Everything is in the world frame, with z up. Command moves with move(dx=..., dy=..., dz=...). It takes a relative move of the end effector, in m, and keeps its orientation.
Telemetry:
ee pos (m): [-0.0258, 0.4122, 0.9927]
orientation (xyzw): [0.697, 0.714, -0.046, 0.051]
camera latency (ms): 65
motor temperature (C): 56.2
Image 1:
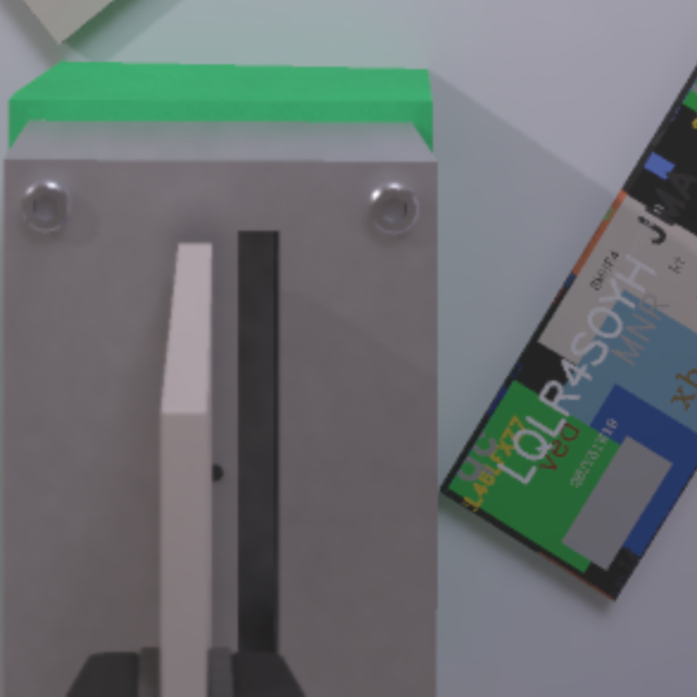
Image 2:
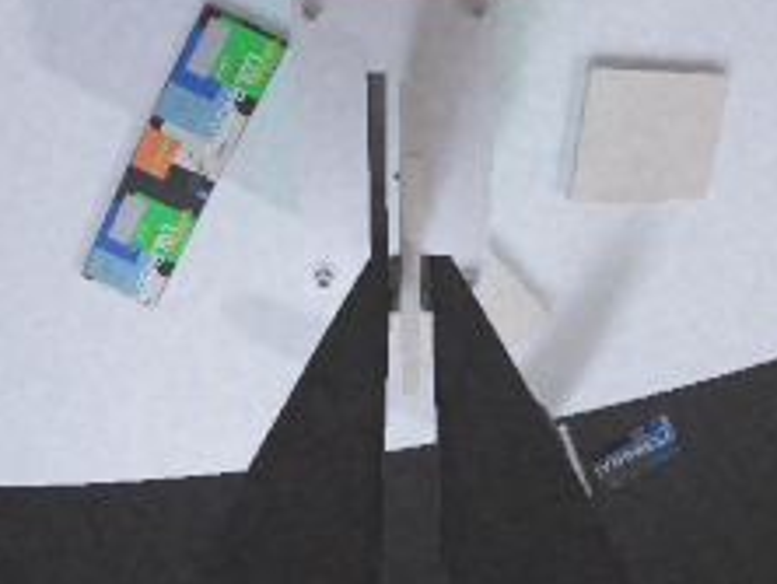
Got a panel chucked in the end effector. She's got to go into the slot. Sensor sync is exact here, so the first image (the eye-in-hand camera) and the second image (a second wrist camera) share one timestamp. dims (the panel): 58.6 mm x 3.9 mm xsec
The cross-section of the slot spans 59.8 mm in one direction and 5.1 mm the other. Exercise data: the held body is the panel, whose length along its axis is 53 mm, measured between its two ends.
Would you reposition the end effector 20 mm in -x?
move(dx=-0.0200, dy=0.0000, dz=0.0000)
